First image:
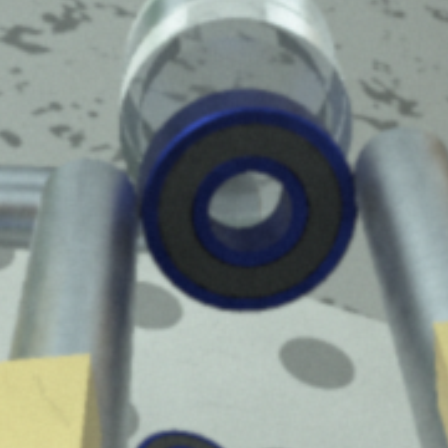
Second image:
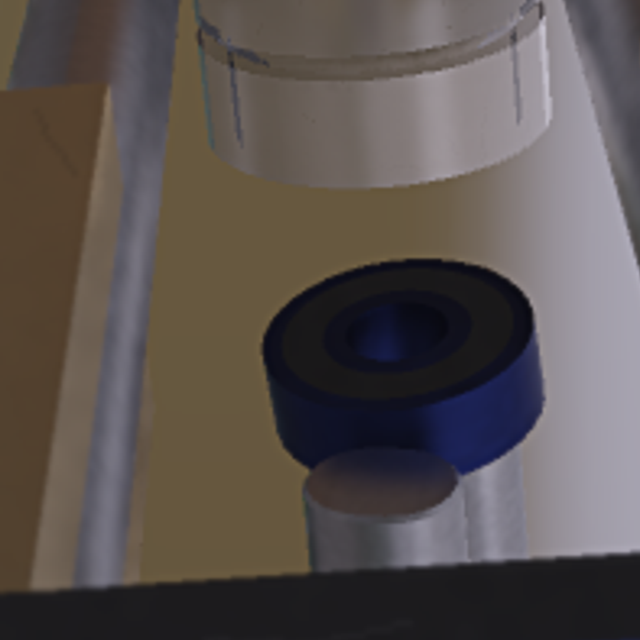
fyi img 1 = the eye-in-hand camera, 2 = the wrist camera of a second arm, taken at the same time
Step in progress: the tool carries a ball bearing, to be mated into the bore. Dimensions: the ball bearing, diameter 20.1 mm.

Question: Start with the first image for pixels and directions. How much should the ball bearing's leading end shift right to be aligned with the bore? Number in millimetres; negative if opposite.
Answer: 0.0

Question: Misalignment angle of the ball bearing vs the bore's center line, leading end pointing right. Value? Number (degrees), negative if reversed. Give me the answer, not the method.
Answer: -6

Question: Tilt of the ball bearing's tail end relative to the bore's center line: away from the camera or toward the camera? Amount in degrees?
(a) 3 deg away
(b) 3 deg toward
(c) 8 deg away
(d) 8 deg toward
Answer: b

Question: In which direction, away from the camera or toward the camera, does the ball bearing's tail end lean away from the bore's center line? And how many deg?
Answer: toward, 3 deg
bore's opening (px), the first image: (235, 129)
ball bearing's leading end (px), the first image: (241, 189)
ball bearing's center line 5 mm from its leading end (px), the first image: (248, 207)
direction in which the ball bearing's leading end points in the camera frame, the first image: [-0.05, -0.29, 0.96]
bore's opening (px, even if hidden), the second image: (378, 119)
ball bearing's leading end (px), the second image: (396, 330)
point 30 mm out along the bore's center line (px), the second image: (411, 493)
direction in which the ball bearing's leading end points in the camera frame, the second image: [-0.17, -0.93, -0.32]
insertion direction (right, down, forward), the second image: [-0.10, -0.97, -0.24]
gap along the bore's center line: 16.6 mm
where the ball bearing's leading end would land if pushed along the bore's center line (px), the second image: (378, 119)
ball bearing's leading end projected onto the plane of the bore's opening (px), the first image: (235, 129)
